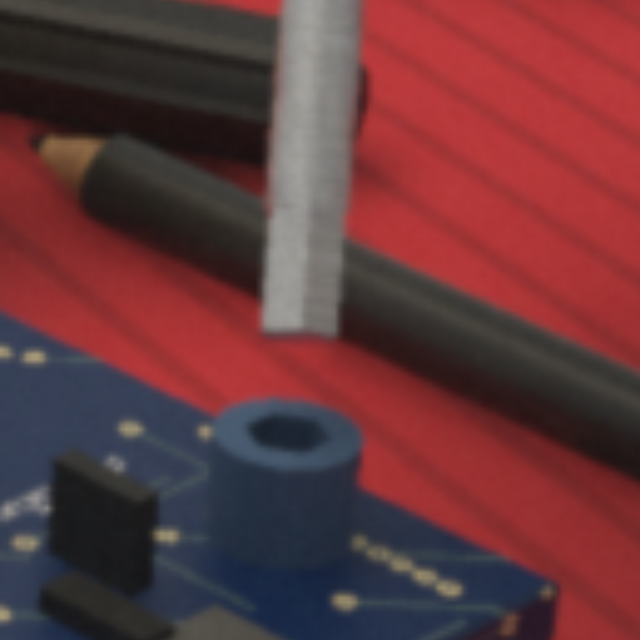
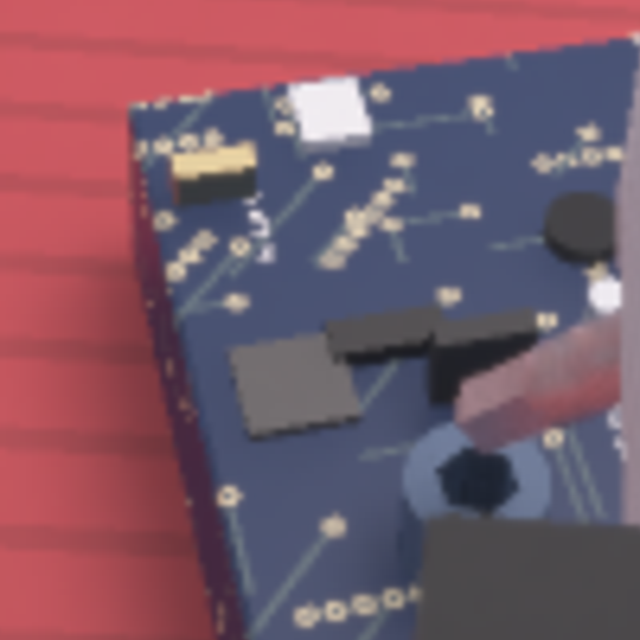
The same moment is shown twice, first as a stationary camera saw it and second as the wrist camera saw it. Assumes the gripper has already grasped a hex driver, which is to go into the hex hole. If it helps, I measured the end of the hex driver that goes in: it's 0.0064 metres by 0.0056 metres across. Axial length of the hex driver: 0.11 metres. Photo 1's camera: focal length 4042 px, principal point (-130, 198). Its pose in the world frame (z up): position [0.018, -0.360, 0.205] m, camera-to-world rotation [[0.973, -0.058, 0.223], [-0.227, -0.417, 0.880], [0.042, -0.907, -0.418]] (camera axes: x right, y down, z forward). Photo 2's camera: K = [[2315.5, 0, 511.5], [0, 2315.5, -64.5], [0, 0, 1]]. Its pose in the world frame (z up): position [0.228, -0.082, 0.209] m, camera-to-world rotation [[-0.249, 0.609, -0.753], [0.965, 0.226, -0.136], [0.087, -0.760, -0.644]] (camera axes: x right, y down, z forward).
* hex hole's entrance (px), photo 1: (287, 433)
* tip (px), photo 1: (297, 340)
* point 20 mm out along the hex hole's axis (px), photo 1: (310, 198)
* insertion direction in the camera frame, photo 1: [-0.04, 0.91, 0.42]
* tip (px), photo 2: (486, 416)
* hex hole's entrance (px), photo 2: (477, 479)
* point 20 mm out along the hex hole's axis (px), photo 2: (499, 313)
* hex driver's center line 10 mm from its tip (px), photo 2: (559, 383)
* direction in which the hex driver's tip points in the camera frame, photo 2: [-0.54, 0.39, 0.74]
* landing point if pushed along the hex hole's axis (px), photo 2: (478, 480)
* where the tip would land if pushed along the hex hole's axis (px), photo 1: (288, 433)
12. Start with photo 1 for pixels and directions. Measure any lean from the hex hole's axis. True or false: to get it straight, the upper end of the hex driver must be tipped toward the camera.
True
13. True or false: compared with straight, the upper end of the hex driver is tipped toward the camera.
False
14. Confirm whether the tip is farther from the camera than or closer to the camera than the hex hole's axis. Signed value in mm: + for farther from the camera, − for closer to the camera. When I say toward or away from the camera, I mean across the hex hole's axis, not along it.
0.0
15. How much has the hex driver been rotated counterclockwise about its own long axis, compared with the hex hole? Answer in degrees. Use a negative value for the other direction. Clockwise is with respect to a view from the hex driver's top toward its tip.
-17
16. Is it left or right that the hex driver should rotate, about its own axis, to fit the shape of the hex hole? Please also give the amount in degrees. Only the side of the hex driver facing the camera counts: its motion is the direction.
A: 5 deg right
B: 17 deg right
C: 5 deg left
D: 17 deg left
B
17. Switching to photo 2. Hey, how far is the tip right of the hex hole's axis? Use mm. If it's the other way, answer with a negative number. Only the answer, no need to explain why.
0.0
